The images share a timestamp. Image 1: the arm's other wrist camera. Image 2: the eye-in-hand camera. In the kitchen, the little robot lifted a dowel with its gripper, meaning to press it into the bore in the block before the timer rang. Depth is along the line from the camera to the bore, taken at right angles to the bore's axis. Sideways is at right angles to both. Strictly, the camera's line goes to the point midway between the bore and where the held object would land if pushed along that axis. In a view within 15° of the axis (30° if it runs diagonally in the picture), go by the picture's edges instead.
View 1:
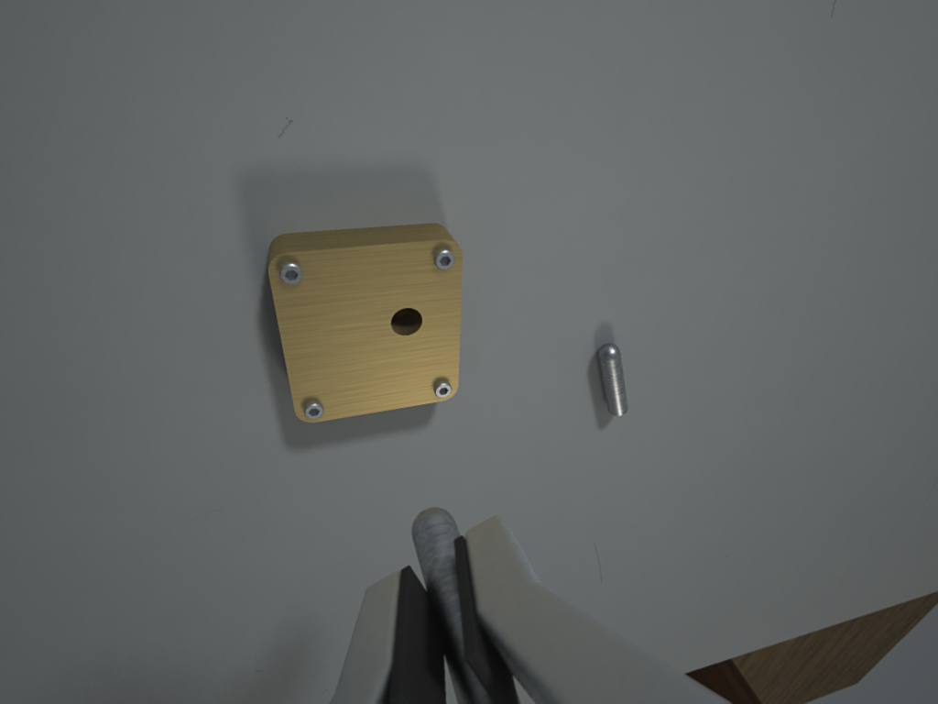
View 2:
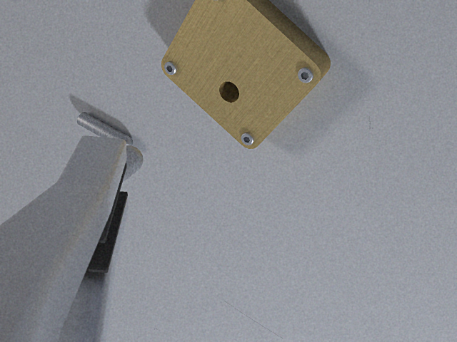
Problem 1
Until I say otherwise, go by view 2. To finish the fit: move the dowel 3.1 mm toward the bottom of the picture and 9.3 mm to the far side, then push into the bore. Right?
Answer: Not yet. Swing the dowel's tail end 2° toward the bottom of the picture, pivoting on its tip. Then make that move, and guide it straight in.
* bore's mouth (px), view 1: [406, 322]
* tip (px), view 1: [428, 512]
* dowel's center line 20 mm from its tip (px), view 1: [461, 616]
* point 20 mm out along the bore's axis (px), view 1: [422, 359]
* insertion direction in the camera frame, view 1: [-0.30, -0.53, 0.79]
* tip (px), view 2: [137, 153]
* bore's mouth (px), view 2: [229, 92]
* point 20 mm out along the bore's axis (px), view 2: [205, 111]
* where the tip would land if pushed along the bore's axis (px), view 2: [239, 74]
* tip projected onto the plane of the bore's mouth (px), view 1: [373, 329]
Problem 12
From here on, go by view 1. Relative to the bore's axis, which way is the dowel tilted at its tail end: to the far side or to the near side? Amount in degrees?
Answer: 3° to the far side
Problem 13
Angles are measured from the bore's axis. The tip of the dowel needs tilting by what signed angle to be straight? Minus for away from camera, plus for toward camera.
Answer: -3°
